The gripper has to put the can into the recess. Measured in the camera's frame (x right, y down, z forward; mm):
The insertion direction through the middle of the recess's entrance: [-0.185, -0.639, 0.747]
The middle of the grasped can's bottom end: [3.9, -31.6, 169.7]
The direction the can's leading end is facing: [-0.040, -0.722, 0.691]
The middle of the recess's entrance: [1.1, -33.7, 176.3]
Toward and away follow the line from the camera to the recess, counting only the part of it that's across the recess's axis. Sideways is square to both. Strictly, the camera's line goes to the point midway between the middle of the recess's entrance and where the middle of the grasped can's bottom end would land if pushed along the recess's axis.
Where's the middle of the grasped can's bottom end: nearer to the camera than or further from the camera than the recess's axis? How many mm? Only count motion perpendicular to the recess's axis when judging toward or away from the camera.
2 mm nearer
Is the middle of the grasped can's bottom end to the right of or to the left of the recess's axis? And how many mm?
2 mm right
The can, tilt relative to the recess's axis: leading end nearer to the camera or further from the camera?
nearer
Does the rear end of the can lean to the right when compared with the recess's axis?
no
